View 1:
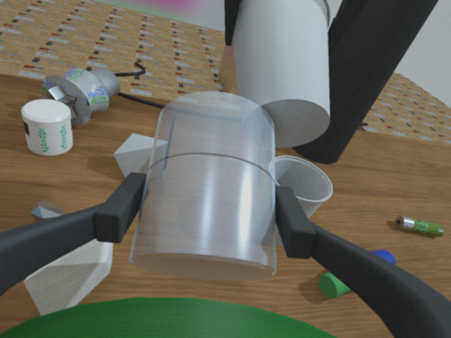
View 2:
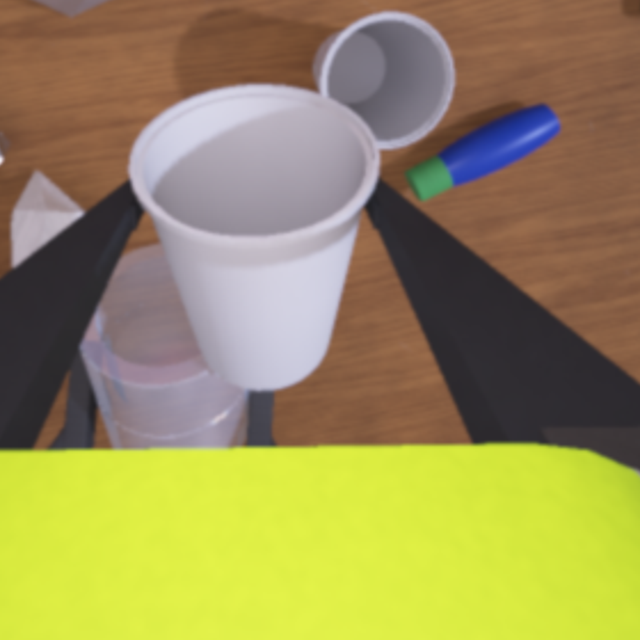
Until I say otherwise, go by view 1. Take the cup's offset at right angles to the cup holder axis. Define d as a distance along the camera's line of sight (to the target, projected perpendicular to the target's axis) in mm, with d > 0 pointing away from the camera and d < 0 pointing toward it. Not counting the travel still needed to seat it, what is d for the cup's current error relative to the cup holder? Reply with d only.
-2.2
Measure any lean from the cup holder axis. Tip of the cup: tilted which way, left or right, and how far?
2° to the right
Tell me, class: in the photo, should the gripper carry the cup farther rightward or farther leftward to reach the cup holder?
It should carry it farther leftward.
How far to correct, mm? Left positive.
30.8 mm
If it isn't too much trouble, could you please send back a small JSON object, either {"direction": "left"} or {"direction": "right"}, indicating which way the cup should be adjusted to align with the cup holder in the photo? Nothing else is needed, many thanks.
{"direction": "left"}
